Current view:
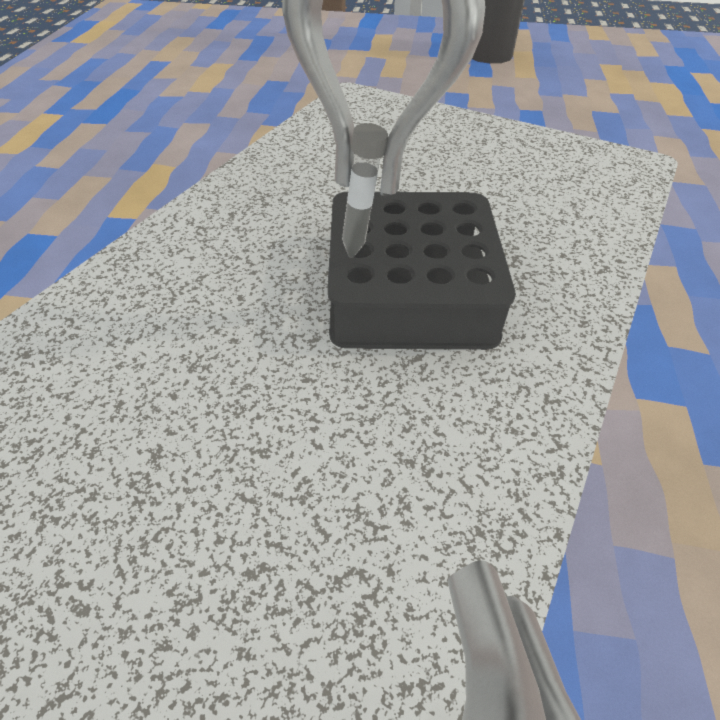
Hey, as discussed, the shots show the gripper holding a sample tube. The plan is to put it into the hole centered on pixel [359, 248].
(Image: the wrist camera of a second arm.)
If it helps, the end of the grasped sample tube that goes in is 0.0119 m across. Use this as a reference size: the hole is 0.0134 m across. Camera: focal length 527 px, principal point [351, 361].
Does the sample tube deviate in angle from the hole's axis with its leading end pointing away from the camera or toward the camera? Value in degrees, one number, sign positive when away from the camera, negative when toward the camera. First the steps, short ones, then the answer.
Leading end at [351, 256]
50 mm back along its center line: [364, 170]
If it were straight, that would be at [351, 166]
The difference has a component of 3.0 px toward the camera
At about 1.13 px/mm, that's 3.0 / 1.13 = 2.7 mm
Its top leans asin(2.7 / 50) = 3° that way, so its leading end points away from the camera
Final answer: 3
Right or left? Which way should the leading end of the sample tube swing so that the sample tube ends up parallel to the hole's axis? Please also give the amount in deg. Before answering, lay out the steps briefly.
Leading end at [351, 256]
50 mm back along its center line: [364, 170]
If it were straight, that would be at [351, 166]
The difference has a component of 13.3 px right
At about 2.21 px/mm, that's 13.3 / 2.21 = 6.0 mm
Its top leans asin(6.0 / 50) = 7° that way, so its leading end points left
Final answer: right, 7°
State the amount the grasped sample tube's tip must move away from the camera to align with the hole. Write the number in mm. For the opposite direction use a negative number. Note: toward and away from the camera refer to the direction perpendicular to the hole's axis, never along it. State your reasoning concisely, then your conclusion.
Leading end at [351, 256], hole at [359, 248]
Gap along the axis ≈ 5.5 mm
Pushed straight in, it lands at [351, 264]
Its miss has a component of 15.7 px toward the camera
Scale that way ≈ 1.15 px/mm
Offset = 15.7 / 1.15 = 13.7 mm
Final answer: 13.7
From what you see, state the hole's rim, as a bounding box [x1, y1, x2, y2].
[347, 241, 371, 256]
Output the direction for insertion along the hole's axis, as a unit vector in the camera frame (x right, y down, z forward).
[0.00, 0.66, 0.75]
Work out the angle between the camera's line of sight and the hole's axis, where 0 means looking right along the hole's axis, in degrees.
53°
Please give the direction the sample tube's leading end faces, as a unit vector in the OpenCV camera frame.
[-0.12, 0.61, 0.78]
